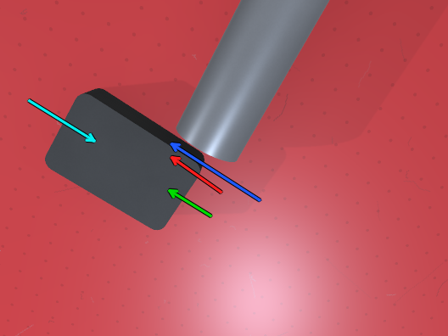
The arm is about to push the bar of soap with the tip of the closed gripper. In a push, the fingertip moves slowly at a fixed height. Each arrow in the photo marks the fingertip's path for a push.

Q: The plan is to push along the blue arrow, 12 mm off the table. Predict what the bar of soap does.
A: It slides, and turns counterclockwise by about 20° (seen from above).
